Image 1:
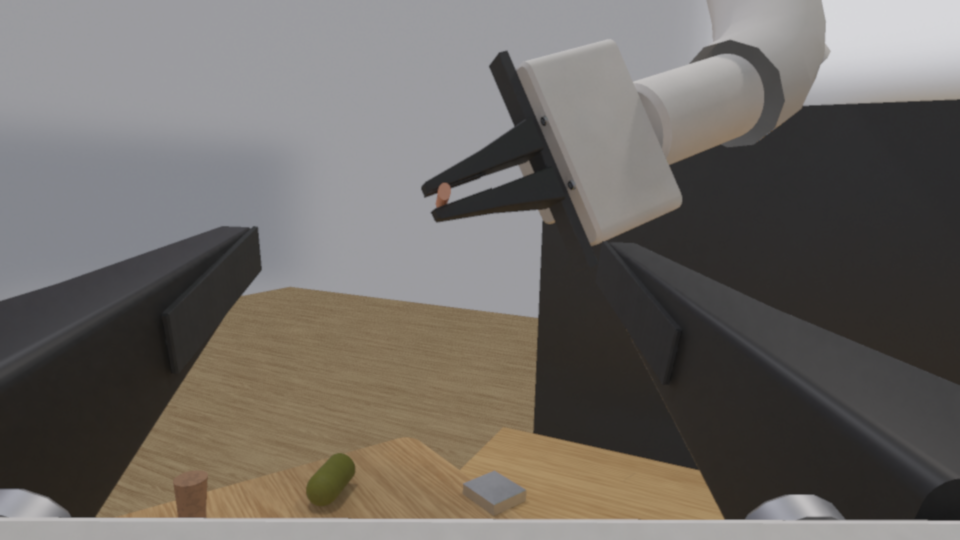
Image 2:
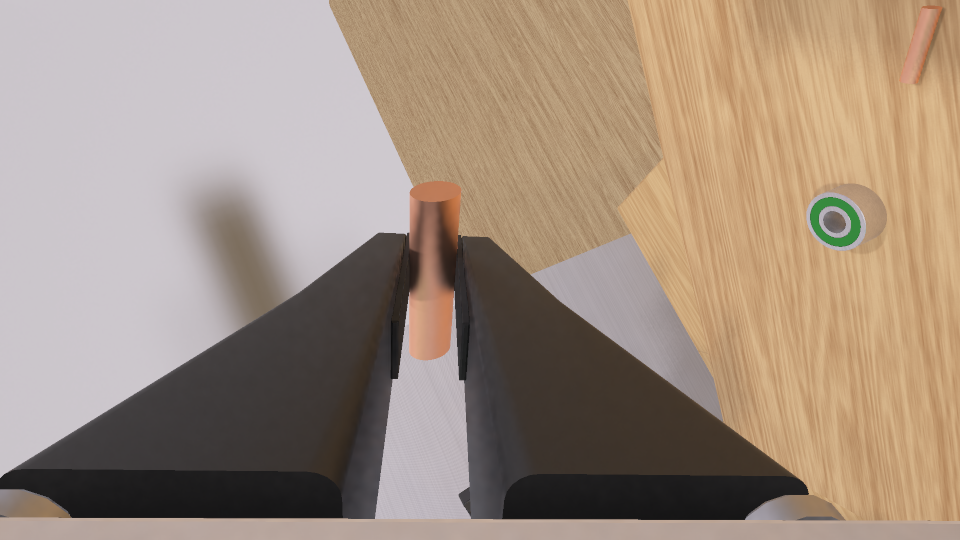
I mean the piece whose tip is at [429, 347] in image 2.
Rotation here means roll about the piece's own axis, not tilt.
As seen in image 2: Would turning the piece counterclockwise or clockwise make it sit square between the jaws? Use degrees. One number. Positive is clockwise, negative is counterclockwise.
25
